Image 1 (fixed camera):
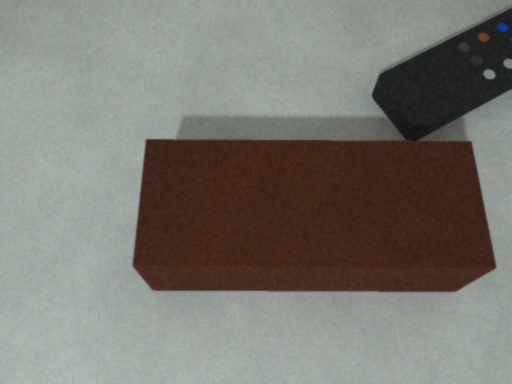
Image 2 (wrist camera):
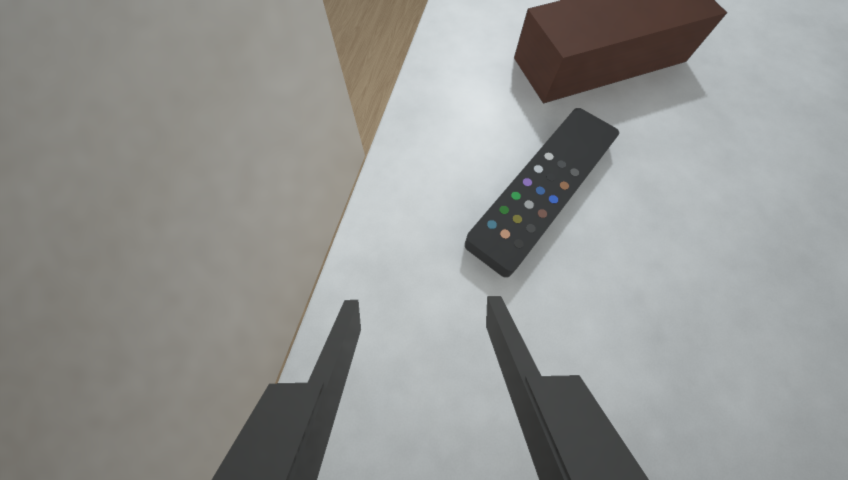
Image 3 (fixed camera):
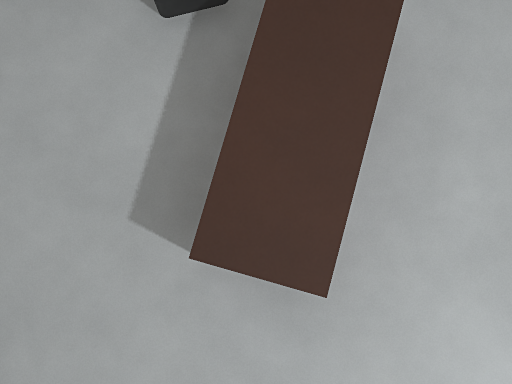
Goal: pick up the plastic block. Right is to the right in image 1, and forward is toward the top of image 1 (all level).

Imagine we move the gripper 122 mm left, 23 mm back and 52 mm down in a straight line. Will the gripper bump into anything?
No.
